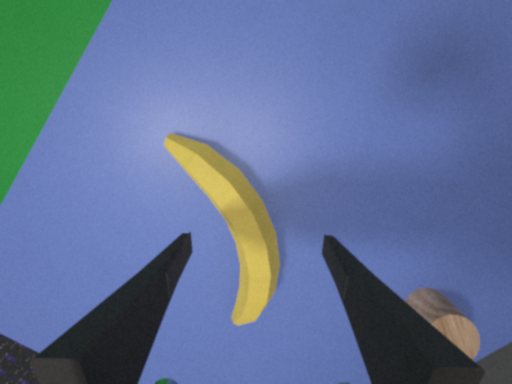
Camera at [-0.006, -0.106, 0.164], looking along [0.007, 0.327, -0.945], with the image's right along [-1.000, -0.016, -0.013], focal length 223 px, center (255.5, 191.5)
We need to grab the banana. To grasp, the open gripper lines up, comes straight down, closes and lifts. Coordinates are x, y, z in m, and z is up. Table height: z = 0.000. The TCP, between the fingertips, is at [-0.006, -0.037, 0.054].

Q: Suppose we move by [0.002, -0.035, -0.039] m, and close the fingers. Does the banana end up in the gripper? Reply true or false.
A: false

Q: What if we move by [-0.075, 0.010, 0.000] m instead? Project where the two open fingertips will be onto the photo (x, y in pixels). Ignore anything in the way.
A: [321, 259] and [450, 261]

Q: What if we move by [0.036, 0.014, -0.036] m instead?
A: [158, 230] and [257, 232]
